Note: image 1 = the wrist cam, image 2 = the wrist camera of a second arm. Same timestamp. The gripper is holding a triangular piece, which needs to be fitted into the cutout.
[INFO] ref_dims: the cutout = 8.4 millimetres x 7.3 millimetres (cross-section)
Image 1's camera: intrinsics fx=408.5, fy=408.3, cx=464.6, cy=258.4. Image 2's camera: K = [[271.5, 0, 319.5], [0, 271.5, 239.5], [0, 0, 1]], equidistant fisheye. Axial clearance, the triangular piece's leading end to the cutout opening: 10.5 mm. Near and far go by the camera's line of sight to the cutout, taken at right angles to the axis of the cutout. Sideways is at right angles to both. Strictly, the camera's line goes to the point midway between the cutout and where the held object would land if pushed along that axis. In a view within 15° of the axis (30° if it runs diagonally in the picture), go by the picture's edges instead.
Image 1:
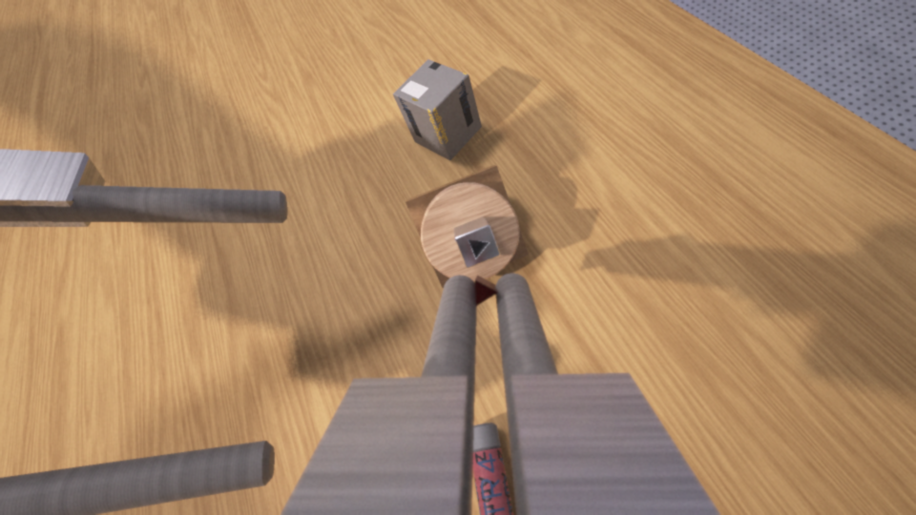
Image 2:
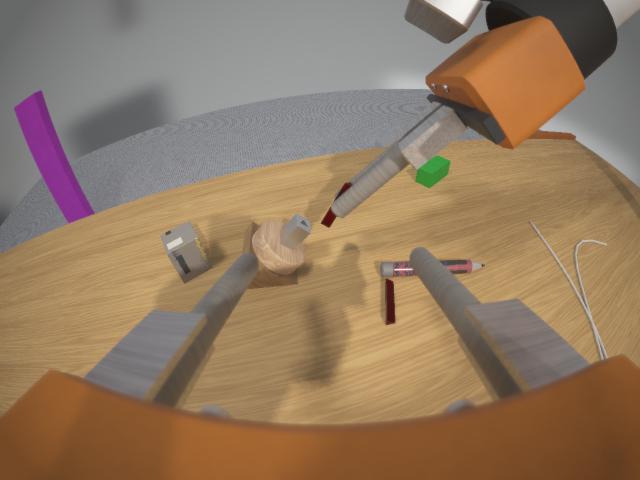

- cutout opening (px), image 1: (477, 247)
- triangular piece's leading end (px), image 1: (483, 284)
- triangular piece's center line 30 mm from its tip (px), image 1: (483, 290)
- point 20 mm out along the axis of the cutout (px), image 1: (482, 259)
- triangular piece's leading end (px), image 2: (325, 224)
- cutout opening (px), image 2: (304, 222)
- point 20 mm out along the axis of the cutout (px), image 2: (321, 205)
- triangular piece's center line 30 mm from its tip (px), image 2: (344, 193)
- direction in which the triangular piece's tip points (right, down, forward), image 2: [-0.44, 0.69, 0.58]
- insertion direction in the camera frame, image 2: [-0.66, 0.60, 0.46]
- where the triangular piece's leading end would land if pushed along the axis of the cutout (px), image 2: (316, 232)
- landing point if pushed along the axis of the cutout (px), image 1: (481, 276)
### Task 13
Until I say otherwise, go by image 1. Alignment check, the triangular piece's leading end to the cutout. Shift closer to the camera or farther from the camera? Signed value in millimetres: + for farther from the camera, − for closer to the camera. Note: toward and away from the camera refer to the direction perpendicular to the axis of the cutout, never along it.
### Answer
-12.3
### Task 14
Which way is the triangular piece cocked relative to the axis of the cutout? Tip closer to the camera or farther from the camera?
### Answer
farther
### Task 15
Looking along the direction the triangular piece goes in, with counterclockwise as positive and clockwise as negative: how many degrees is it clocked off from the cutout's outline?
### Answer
-19°
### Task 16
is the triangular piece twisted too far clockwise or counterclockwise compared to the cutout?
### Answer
clockwise
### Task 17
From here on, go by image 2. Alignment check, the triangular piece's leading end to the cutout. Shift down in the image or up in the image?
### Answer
up
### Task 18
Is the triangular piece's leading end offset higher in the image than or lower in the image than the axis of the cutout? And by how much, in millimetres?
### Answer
lower, 11.9 mm
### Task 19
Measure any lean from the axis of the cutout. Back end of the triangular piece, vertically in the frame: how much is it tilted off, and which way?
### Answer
13°, up
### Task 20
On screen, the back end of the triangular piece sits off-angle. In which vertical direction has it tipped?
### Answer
Up
